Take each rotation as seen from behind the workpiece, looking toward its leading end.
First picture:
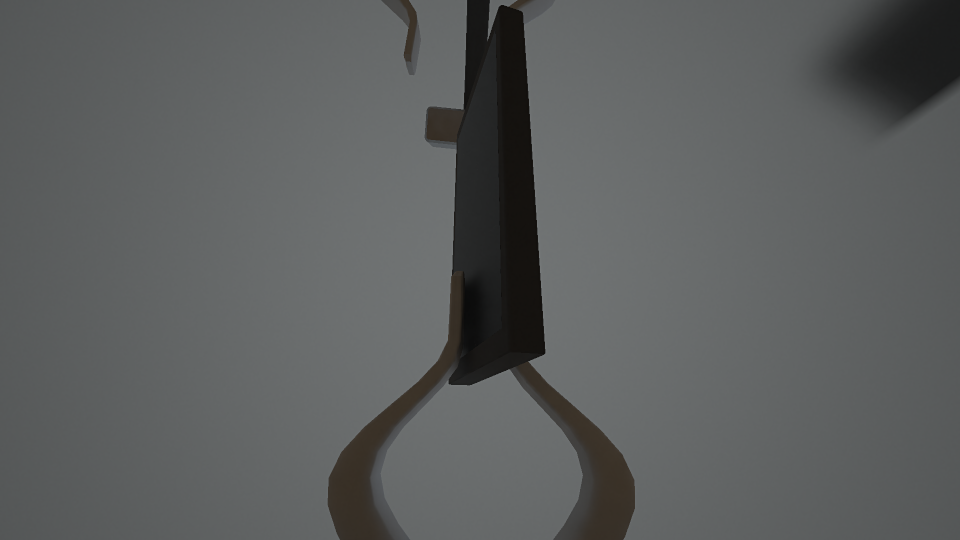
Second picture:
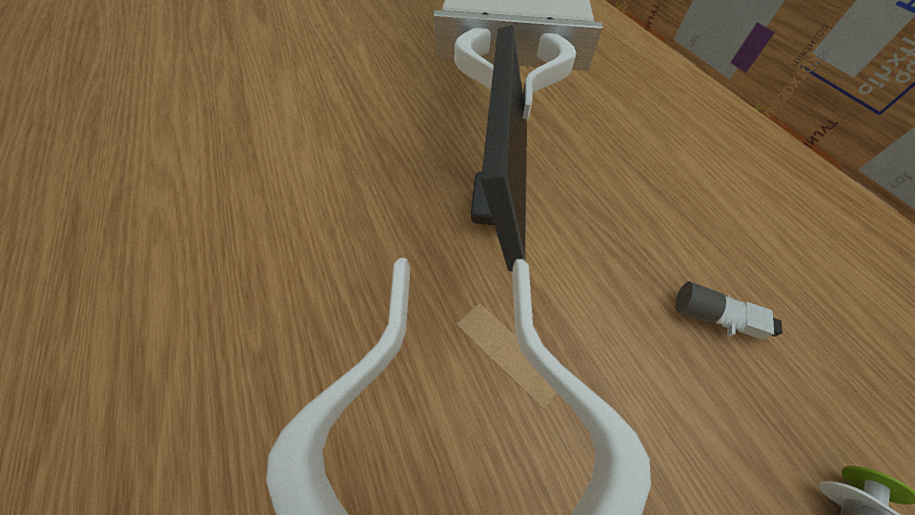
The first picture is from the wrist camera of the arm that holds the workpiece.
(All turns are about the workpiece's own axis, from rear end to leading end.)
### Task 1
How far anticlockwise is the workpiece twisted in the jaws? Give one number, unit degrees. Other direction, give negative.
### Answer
-17
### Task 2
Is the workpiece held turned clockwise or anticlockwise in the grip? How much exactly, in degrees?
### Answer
Clockwise, 17 degrees
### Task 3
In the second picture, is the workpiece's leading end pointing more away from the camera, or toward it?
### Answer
Toward
